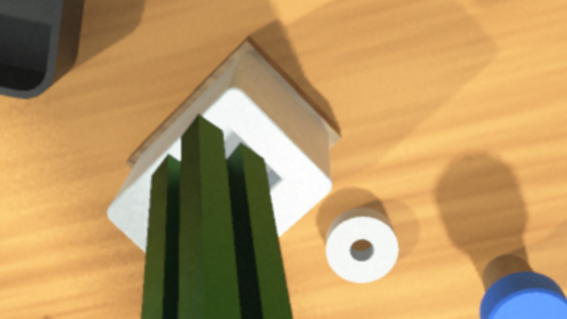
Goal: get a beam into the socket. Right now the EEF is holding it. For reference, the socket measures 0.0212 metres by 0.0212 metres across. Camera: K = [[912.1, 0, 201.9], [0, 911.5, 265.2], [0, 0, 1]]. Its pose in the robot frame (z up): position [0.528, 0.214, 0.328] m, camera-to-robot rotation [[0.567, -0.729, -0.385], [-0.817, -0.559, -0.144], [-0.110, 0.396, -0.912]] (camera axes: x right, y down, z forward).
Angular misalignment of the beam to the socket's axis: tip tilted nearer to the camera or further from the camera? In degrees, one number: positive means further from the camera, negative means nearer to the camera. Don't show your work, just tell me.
-5
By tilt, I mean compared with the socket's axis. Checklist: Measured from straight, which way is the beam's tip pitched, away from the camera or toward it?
The tip is pitched 5° toward the camera.
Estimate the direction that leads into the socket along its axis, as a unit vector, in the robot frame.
[0.00, 0.00, -1.00]
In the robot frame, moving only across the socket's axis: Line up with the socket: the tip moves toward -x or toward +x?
-x
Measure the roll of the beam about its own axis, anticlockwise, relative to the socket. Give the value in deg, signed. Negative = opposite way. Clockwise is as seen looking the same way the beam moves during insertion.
8
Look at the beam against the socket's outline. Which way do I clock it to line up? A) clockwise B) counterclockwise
A
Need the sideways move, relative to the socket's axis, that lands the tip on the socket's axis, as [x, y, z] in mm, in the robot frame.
[-8.1, -9.1, 0.0]
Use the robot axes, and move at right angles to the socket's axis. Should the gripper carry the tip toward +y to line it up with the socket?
no
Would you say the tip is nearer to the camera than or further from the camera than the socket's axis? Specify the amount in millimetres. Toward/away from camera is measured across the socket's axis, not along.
nearer, 10.6 mm
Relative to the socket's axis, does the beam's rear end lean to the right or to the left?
right
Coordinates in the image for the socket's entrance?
[228, 177]
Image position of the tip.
[207, 166]
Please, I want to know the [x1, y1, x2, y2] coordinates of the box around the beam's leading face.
[151, 113, 264, 216]
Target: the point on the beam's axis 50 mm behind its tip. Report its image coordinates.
[212, 272]
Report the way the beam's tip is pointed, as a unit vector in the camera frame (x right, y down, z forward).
[-0.02, -0.52, 0.86]
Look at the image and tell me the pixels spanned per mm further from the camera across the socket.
3.4
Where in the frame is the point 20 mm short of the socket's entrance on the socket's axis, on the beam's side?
[221, 201]
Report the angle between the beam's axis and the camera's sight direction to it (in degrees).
25°
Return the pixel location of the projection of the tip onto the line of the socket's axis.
[218, 212]
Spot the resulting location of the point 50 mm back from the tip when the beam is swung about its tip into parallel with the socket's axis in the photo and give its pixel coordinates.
[180, 242]
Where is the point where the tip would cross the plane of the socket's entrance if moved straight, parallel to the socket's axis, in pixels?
[218, 136]
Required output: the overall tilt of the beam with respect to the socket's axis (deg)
11°
